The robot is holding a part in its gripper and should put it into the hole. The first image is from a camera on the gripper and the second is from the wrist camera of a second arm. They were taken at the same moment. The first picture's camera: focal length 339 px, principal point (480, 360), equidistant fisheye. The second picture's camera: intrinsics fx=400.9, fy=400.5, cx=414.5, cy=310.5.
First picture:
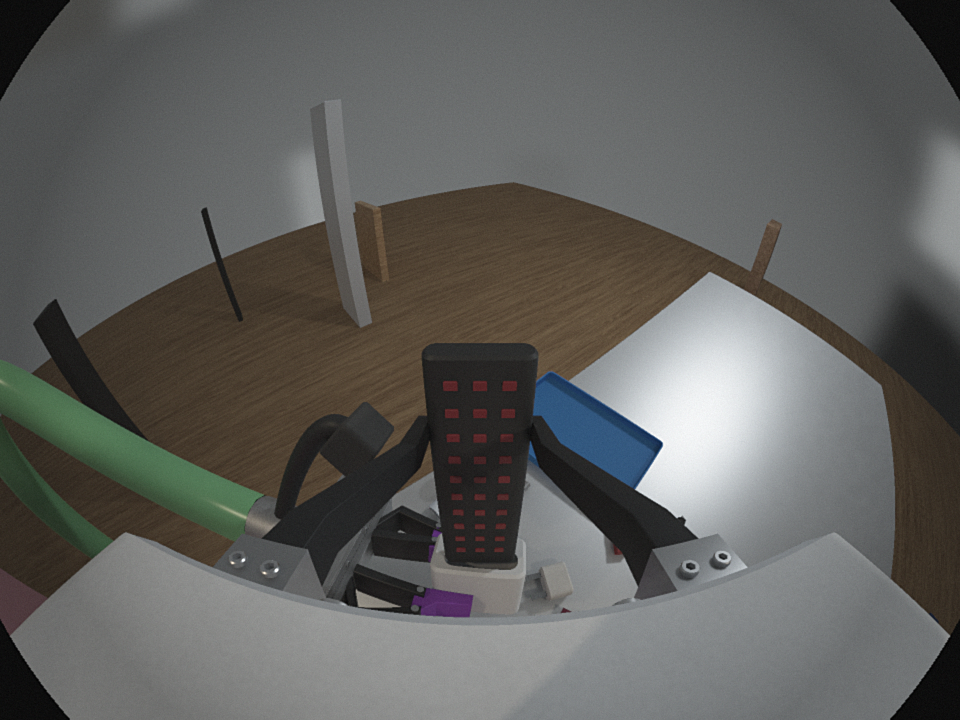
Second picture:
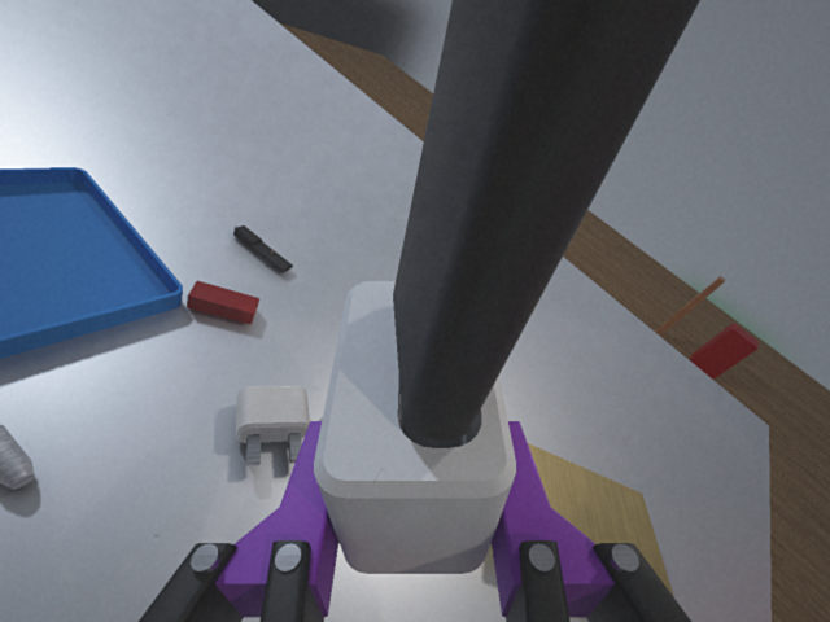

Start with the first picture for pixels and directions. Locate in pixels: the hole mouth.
(481, 558)
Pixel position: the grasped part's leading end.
(479, 554)
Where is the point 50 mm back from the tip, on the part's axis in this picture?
(479, 505)
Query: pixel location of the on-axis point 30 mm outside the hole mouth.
(482, 524)
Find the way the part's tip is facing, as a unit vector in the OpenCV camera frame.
[0.00, 0.89, 0.45]
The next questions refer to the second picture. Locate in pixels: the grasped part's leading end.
(426, 351)
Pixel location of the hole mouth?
(436, 353)
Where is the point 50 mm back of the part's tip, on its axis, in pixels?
(506, 99)
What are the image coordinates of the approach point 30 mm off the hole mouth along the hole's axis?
(442, 233)
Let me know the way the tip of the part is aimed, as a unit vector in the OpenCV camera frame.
[-0.19, 0.72, 0.67]
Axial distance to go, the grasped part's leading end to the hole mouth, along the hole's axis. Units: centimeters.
0.16 cm
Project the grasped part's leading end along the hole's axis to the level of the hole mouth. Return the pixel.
(426, 356)
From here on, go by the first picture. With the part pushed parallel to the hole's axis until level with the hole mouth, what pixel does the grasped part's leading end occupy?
(479, 556)
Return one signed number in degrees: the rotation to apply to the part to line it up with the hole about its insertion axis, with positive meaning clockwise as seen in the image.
5
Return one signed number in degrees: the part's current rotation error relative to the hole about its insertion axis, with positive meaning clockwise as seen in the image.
-5
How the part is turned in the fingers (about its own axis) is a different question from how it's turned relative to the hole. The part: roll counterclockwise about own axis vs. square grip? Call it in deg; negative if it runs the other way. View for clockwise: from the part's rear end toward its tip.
0
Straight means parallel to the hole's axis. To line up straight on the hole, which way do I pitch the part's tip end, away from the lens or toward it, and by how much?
Toward the lens, 11°
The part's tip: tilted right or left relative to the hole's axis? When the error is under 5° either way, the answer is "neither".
neither
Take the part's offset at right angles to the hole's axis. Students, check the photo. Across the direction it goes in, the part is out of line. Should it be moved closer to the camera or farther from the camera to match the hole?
Closer
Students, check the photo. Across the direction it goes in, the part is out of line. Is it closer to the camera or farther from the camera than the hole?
Farther
